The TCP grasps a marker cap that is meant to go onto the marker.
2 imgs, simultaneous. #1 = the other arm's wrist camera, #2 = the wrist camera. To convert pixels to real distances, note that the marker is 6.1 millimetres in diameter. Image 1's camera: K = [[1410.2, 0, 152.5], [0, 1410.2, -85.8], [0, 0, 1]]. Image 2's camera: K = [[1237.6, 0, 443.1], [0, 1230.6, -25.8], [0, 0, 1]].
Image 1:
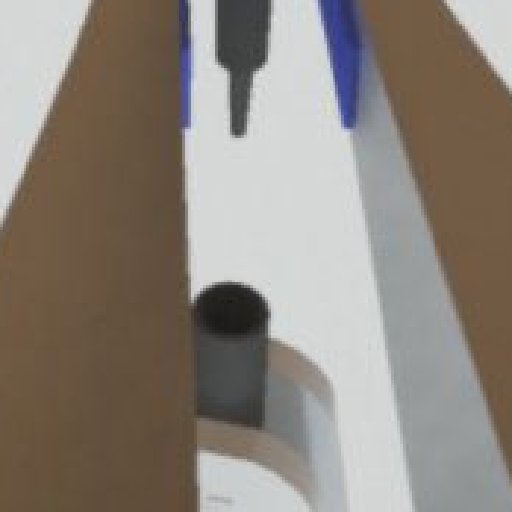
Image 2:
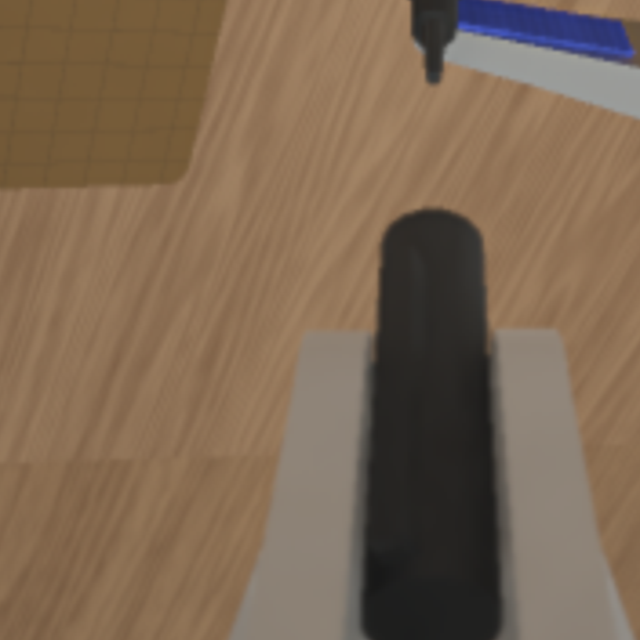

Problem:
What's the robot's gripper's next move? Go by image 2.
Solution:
It's lined up and straight, so push it straight on.

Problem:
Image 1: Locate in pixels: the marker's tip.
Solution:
[238, 132]

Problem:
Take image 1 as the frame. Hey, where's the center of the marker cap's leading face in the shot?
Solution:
[230, 309]

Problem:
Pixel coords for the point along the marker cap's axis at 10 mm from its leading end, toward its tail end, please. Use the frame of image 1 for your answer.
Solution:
[228, 366]

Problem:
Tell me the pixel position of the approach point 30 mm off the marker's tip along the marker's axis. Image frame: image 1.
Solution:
[229, 325]

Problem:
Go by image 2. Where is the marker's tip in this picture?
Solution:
[433, 78]

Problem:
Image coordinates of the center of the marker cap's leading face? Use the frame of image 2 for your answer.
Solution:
[432, 246]

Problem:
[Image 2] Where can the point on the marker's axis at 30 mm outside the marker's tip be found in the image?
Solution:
[433, 265]

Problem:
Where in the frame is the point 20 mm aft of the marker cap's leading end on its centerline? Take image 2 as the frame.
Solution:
[431, 424]

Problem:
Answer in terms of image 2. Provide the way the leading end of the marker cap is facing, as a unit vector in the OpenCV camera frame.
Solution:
[-0.01, -0.48, 0.88]

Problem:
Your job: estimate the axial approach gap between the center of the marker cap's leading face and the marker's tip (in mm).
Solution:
27.5

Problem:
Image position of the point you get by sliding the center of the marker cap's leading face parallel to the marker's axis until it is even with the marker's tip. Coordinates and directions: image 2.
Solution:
[433, 78]

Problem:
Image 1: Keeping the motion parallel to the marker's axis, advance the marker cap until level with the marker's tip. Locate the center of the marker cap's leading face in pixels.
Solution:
[238, 132]
